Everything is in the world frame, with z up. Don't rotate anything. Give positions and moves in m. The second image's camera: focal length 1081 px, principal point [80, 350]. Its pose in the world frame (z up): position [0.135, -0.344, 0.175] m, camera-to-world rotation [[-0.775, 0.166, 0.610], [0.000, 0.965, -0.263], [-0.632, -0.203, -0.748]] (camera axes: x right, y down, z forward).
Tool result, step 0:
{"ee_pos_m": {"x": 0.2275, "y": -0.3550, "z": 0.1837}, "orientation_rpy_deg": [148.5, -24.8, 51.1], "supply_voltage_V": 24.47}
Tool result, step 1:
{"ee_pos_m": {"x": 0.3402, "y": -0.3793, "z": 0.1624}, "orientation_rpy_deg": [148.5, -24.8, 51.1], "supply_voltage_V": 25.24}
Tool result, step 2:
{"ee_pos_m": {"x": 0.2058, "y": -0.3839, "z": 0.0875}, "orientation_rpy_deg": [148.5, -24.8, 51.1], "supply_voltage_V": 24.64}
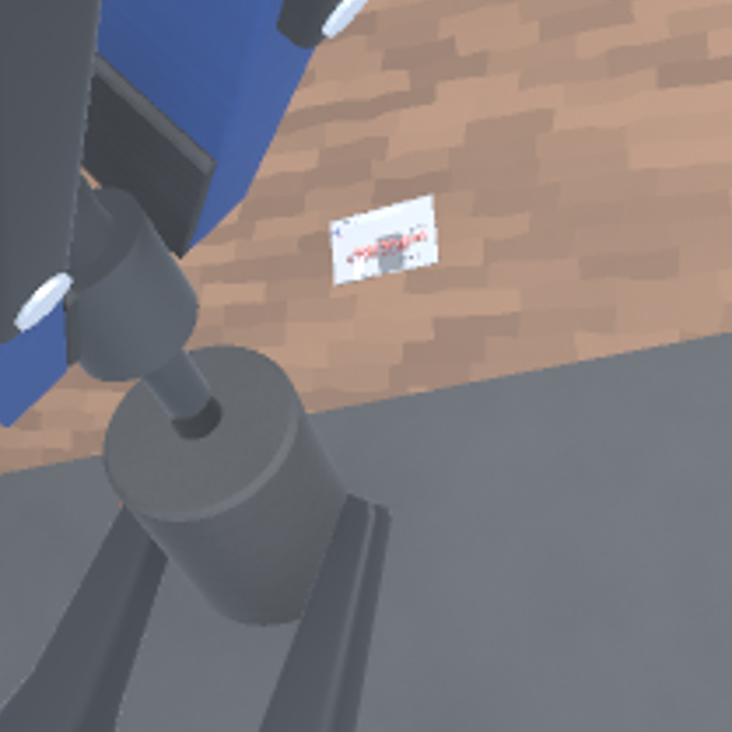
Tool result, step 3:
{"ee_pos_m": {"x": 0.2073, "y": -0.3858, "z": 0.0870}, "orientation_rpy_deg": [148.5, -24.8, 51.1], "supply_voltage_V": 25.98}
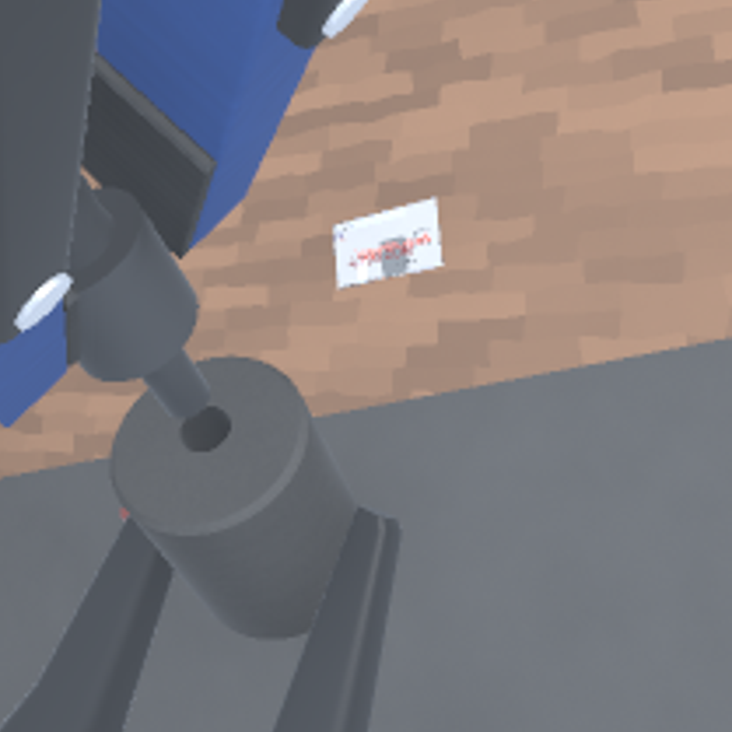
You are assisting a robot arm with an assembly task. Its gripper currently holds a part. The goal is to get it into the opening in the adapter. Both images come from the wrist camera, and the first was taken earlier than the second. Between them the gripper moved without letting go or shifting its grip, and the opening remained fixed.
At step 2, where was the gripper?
{"x": 0.2058, "y": -0.3839, "z": 0.0875}
